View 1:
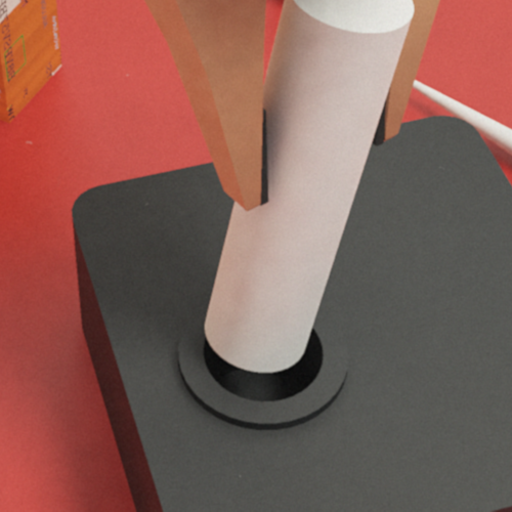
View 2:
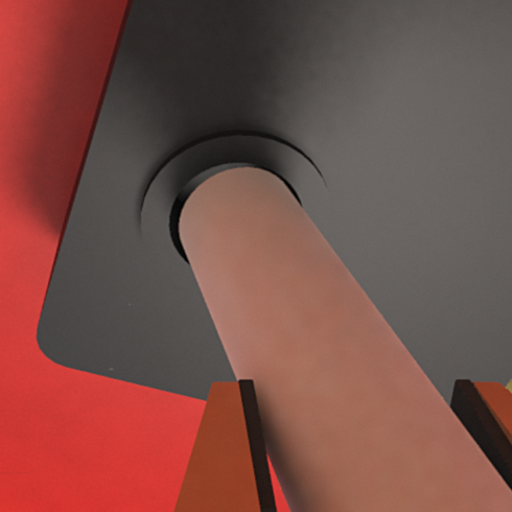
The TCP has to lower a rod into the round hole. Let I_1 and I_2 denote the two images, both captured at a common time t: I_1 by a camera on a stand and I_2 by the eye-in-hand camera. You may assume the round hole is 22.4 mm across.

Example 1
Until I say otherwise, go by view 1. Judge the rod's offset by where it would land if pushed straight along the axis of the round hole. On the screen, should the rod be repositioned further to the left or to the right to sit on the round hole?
It should be repositioned further to the right.

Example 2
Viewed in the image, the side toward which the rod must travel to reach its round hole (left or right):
Right

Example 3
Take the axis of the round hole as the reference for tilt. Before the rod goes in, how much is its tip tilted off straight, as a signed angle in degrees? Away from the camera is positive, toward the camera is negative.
-7°

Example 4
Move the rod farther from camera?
No

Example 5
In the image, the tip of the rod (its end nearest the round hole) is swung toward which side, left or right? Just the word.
left
